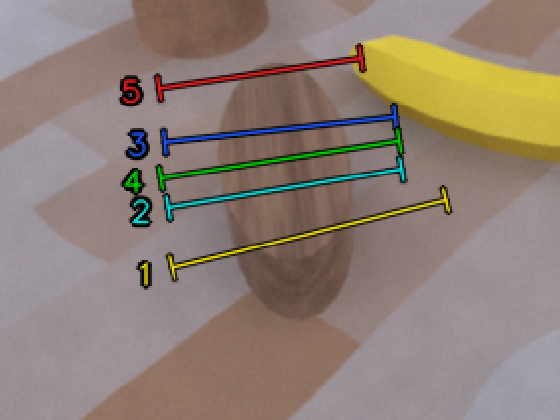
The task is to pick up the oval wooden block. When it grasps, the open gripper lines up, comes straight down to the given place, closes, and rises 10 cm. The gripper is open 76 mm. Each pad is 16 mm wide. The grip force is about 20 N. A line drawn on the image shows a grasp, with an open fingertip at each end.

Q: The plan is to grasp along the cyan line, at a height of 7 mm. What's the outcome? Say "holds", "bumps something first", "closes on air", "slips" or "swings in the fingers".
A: holds
